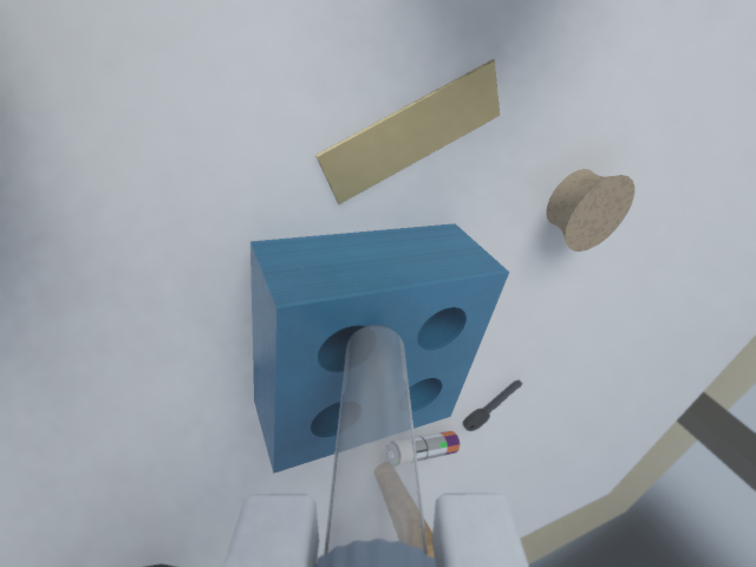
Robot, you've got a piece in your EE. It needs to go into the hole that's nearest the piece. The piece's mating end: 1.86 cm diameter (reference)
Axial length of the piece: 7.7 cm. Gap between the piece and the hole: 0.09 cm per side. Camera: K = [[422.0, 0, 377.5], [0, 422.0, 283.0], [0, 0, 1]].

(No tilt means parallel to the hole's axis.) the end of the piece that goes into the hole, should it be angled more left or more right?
left

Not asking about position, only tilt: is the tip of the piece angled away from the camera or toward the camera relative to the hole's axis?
Away

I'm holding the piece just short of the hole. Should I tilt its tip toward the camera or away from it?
Toward the camera.
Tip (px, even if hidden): x=375, y=348
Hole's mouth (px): x=347, y=349
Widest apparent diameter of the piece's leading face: 52 px
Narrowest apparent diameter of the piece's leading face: 43 px
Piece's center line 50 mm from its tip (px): x=375, y=478
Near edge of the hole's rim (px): x=336, y=331
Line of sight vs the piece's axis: 34°
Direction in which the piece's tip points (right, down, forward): [-0.01, -0.42, 0.91]
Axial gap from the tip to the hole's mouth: 4.1 mm
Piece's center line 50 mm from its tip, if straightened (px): x=460, y=492
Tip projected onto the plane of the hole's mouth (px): x=370, y=340
